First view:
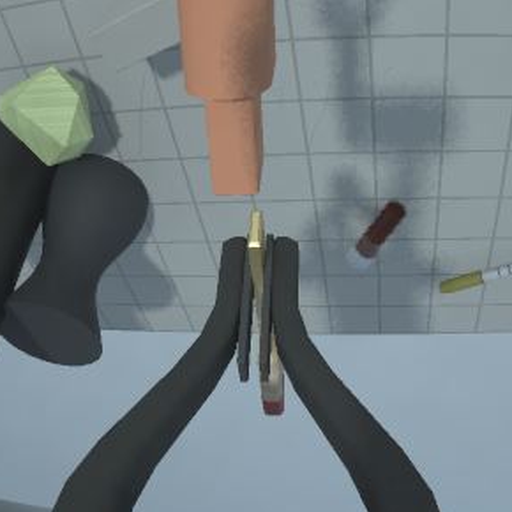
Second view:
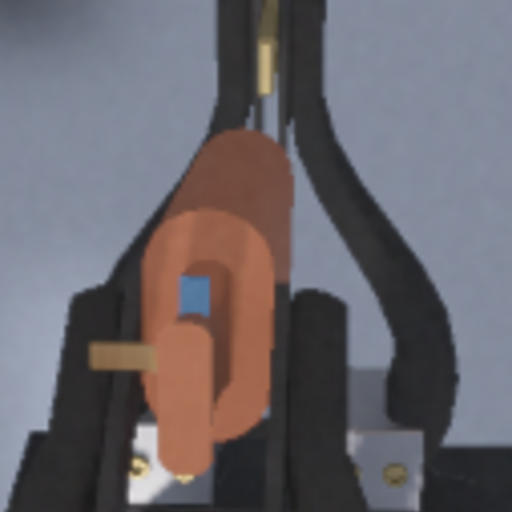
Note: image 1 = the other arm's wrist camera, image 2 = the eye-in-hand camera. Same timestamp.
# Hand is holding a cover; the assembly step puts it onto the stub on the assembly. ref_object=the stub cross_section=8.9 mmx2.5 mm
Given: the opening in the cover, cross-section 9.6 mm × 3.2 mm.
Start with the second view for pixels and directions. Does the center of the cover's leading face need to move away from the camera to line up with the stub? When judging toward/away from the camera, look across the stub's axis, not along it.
no
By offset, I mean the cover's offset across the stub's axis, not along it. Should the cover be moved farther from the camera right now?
No
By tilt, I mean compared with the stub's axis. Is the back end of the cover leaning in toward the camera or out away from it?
toward
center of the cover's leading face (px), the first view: (240, 175)
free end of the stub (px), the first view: (255, 226)
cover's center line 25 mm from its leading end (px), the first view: (229, 22)
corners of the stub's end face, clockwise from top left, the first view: (251, 210), (261, 210), (258, 243), (249, 243)
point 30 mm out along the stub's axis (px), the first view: (243, 106)
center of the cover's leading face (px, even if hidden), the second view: (252, 190)
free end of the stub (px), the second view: (266, 69)
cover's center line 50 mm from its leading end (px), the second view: (216, 299)
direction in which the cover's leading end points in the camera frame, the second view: [0.02, -0.30, 0.95]
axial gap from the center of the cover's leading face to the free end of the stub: 21.8 mm
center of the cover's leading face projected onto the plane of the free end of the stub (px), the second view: (261, 114)
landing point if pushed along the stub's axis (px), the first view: (249, 257)
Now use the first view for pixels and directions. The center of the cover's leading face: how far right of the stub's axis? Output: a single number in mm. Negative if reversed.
-1.7
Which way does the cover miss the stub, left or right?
left
